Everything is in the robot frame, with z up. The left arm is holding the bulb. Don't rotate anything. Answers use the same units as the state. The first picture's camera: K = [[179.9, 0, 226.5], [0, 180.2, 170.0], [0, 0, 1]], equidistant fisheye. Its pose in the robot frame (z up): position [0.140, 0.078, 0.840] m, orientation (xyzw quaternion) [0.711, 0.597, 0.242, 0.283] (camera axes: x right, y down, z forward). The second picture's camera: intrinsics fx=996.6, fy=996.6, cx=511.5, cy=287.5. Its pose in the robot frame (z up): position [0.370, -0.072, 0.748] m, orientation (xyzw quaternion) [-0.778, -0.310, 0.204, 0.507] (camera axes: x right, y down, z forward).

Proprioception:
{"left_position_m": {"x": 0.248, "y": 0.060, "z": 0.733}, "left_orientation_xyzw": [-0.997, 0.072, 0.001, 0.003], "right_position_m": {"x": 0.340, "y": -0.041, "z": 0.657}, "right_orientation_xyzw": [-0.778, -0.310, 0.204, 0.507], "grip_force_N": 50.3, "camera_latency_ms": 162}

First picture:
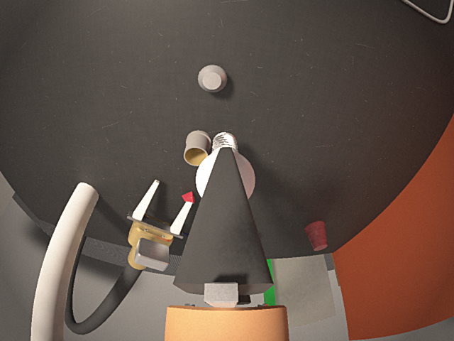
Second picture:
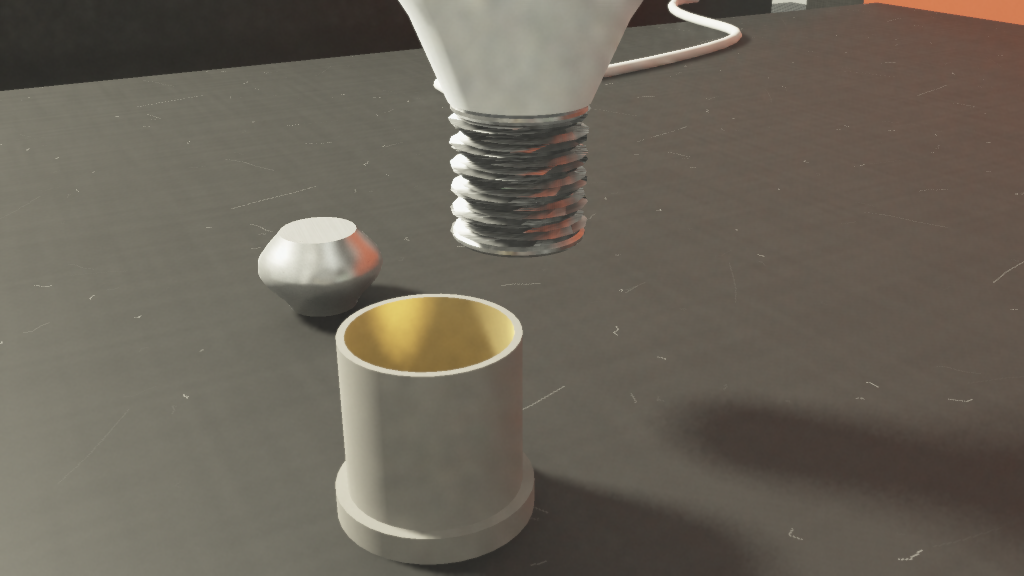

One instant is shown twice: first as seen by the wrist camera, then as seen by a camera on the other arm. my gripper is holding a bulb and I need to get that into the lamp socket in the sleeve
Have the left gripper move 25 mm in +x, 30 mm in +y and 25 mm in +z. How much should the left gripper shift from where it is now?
{"x": 0.025, "y": 0.030, "z": 0.025}
